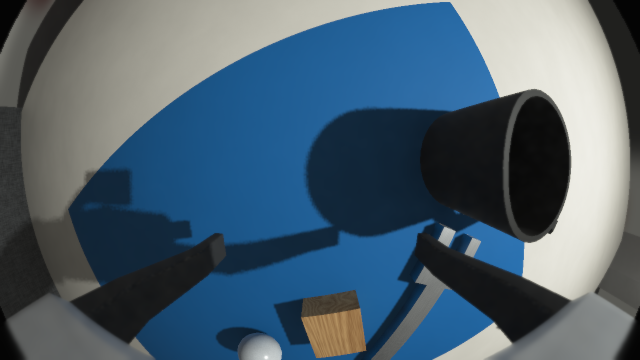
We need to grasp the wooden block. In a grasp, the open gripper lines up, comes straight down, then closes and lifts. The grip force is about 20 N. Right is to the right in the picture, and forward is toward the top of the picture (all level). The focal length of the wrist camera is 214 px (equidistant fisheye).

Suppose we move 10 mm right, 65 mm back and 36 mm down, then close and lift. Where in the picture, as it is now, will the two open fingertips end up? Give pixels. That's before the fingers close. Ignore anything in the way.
(268, 301) and (396, 298)

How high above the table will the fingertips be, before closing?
8 mm

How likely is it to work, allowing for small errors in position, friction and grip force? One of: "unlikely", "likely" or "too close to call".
likely
